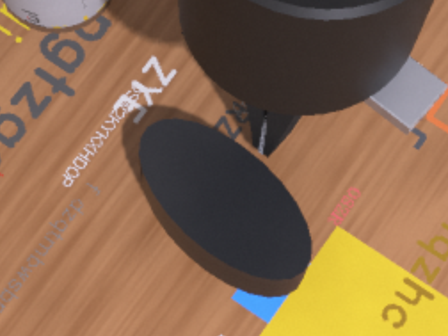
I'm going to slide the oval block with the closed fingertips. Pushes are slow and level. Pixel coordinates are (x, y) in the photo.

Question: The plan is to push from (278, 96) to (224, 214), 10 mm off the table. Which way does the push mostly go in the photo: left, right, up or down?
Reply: down

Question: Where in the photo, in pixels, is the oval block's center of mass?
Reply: (223, 208)

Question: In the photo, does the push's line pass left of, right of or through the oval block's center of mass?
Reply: Through it

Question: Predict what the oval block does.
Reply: It slides along with almost no turn.
